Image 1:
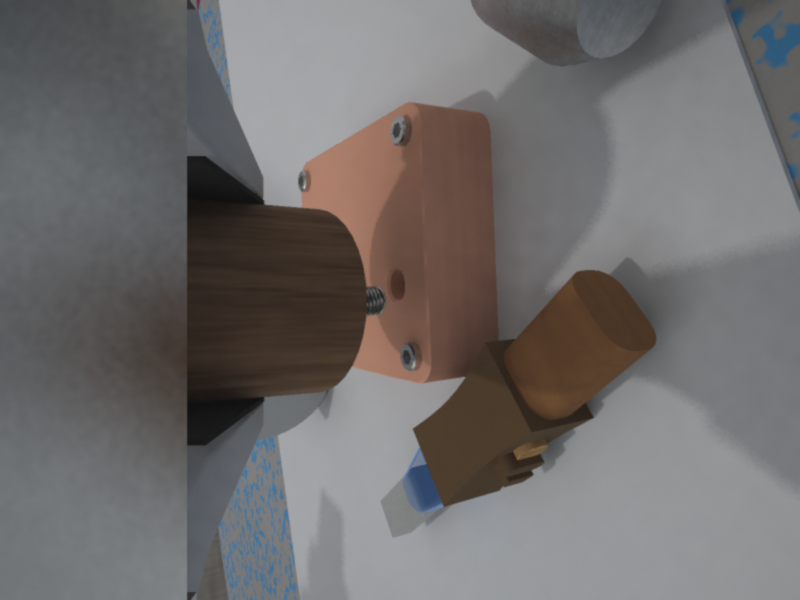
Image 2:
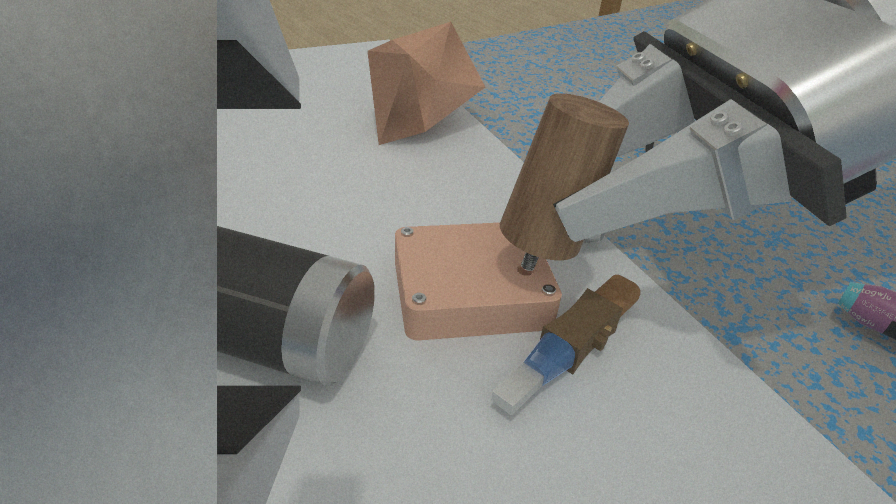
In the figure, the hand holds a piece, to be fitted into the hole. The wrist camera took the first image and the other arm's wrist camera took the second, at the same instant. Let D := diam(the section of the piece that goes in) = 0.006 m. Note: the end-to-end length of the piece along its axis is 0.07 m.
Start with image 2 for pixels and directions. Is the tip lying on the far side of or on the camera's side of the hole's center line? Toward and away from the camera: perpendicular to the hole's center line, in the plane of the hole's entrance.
camera's side
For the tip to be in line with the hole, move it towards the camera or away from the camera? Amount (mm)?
away, 3.1 mm
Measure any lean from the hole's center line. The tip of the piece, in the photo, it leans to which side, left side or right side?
left
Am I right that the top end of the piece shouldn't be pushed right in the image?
Yes
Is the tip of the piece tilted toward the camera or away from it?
toward
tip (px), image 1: (377, 300)
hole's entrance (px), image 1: (395, 284)
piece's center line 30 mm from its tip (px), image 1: (240, 300)
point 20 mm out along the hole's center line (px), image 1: (304, 289)
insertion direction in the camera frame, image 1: [0.86, -0.05, 0.50]
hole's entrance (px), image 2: (525, 269)
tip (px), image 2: (527, 267)
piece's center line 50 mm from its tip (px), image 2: (569, 160)
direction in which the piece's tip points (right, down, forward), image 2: [-0.24, 0.81, 0.53]
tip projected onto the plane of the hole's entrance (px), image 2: (525, 274)
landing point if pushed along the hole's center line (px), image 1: (395, 299)
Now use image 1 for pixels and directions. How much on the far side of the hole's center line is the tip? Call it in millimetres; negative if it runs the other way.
+0.6
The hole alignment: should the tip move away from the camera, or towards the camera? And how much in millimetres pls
towards, 0.6 mm
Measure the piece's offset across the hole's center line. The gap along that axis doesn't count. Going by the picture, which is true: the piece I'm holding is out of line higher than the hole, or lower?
lower
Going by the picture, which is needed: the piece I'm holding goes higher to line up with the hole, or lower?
higher
